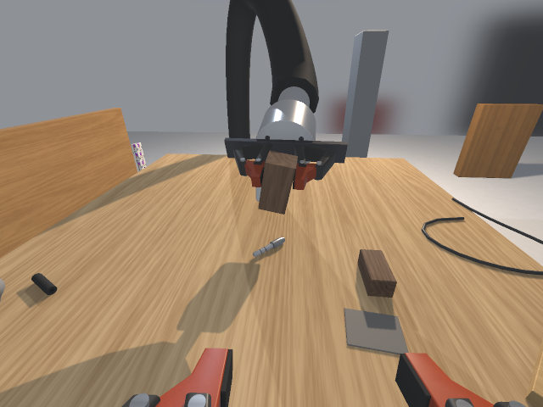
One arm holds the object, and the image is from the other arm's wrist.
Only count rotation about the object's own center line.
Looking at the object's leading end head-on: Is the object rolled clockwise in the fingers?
yes
